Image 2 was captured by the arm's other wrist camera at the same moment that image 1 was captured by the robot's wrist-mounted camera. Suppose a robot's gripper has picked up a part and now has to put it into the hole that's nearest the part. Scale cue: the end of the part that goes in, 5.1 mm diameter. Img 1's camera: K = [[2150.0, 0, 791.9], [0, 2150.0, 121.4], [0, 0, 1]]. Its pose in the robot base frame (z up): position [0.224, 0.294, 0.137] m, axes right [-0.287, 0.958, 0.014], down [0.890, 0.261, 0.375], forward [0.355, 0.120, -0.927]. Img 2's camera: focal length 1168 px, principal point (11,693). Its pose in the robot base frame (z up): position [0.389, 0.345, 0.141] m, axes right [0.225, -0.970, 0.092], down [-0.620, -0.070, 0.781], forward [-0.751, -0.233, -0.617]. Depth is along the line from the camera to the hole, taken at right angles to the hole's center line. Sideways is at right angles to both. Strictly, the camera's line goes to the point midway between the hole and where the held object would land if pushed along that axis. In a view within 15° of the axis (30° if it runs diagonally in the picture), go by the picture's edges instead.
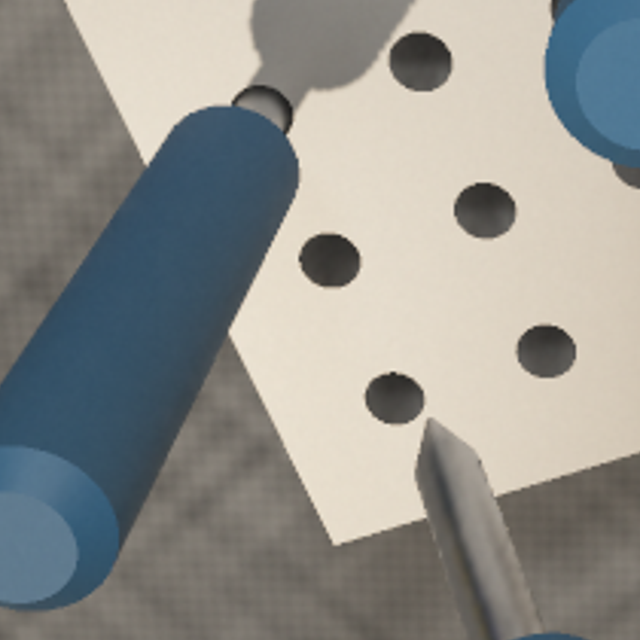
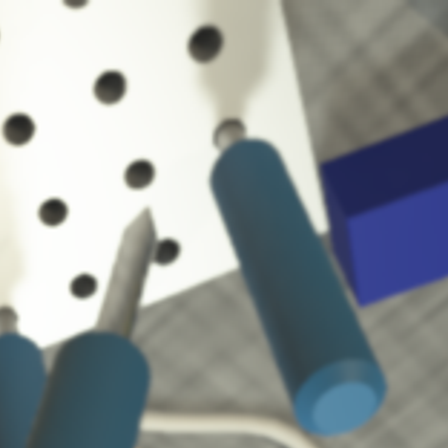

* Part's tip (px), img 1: (430,421)
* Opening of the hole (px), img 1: (485,210)
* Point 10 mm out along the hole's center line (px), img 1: (472,256)
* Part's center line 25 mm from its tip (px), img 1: (493,600)
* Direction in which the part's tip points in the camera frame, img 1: [-0.32, -0.36, 0.88]
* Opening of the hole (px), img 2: (110,87)
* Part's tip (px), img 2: (148,207)
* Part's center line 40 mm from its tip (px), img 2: (98,384)
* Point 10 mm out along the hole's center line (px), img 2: (119,117)
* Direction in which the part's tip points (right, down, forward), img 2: [0.22, -0.77, 0.60]
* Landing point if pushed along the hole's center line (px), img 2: (109,81)
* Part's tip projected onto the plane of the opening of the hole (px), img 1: (487,220)

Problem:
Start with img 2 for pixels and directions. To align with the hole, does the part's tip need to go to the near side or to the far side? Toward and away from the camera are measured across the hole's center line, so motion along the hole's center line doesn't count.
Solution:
Far side

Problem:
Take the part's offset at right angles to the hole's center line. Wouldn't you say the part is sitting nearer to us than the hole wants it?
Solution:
Yes

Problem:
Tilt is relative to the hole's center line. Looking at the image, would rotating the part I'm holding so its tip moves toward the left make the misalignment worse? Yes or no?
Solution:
No
